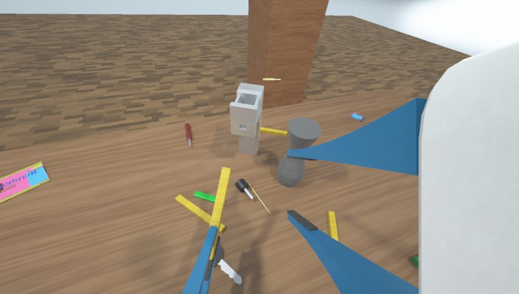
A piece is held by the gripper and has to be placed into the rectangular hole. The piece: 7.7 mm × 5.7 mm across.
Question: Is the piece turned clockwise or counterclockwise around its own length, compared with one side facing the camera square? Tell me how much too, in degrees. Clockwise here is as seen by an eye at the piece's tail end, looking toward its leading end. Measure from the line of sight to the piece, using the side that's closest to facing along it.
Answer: Can't tell exactly from this view: probably between 25.0° clockwise and 24.0° counterclockwise. A closer look or another angle would help.

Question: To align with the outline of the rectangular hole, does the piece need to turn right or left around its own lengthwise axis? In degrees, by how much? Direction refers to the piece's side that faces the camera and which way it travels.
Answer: Unclear from this view: probably between 12.0° left and 37.0° right. A closer look or another angle would help.

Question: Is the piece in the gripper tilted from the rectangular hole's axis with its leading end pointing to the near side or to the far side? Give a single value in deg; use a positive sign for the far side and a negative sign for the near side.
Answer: -32.6

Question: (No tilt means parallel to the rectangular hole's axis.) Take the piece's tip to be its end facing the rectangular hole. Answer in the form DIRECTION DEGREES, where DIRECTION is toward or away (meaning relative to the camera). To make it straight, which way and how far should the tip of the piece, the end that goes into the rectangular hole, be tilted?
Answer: away 32.6

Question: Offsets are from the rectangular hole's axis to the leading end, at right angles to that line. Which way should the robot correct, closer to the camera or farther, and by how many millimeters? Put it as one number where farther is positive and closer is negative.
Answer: +5.3 mm
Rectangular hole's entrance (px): (243, 127)
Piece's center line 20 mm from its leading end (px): (222, 189)
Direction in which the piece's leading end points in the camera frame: [0.17, -0.97, 0.19]
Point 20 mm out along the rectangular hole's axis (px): (239, 138)
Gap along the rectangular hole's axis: 68.0 mm
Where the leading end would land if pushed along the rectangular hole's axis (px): (243, 123)
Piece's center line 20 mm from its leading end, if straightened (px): (220, 186)
